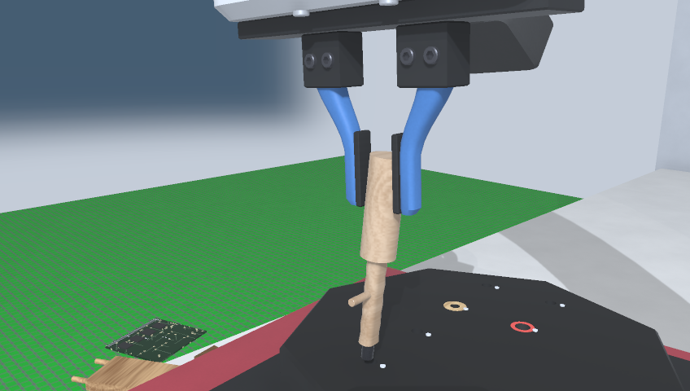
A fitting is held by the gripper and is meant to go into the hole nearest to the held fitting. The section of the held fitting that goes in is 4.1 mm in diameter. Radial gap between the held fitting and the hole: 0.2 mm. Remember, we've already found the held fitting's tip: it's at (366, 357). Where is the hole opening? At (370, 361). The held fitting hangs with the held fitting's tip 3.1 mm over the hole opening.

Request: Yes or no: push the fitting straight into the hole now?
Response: No. Tilt the fitting's upper end 5° left and 2° farther from the camera, pivoting on its tip. Move the fitting 1 mm right and 3 mm farther from the camera. Then push it straight in.
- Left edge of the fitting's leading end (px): (361, 356)
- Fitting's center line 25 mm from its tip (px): (374, 291)
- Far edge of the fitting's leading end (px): (367, 354)
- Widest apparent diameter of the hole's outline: 13 px
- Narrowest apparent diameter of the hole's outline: 7 px
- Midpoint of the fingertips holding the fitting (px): (382, 208)
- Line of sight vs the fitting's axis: 59°
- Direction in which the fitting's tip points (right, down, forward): [-0.08, 0.96, 0.28]
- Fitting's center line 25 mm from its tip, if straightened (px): (368, 289)
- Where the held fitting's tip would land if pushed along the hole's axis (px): (366, 365)
